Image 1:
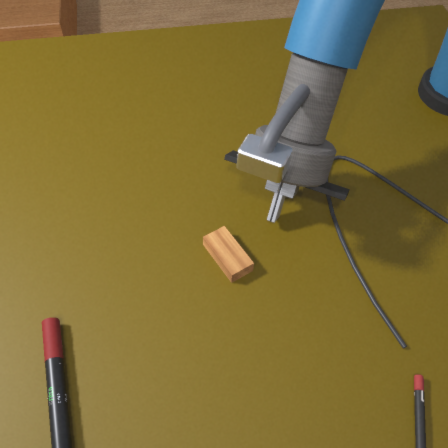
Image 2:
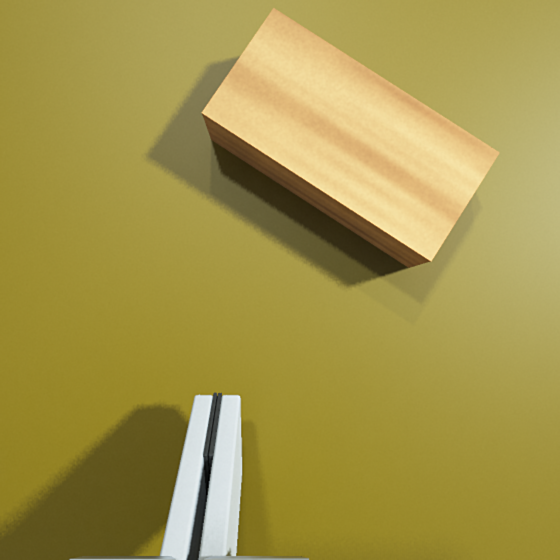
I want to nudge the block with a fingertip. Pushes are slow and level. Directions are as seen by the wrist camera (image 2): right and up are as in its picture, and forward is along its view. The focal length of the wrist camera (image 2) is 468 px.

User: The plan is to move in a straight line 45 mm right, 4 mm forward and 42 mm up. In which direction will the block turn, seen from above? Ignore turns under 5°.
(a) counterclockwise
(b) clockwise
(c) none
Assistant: a

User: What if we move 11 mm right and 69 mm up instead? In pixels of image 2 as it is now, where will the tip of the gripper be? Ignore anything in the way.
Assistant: (272, 98)
